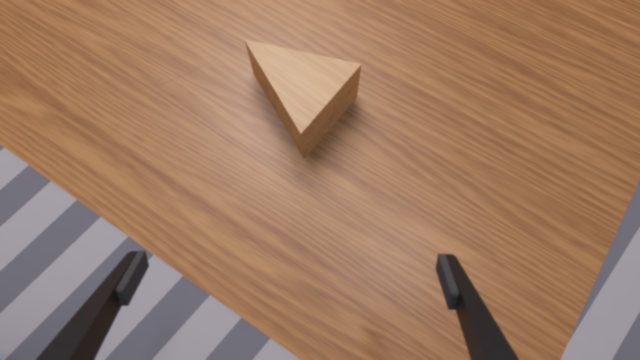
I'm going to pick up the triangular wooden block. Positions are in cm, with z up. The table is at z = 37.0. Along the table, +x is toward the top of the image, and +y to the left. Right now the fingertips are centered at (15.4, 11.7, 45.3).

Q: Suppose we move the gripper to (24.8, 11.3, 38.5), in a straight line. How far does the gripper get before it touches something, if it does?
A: All the way

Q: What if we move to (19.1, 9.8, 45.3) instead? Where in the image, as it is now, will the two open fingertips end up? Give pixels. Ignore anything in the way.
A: (221, 141) and (484, 143)

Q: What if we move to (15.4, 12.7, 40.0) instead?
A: (170, 281) and (378, 283)
